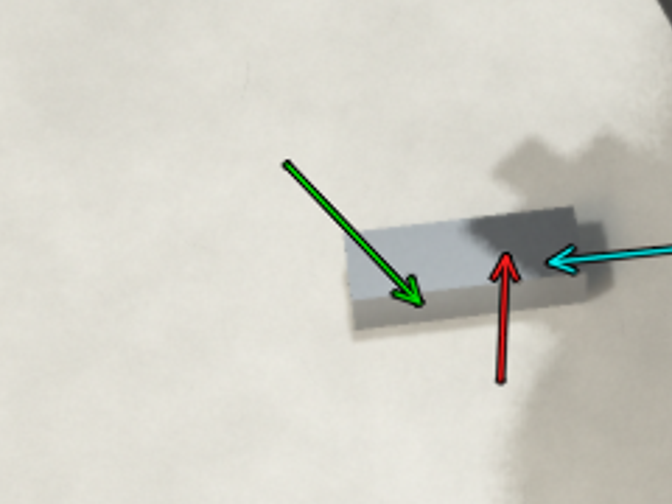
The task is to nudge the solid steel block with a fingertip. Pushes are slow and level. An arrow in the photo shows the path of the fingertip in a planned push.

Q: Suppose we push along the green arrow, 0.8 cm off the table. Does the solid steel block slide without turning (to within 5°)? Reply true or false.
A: false
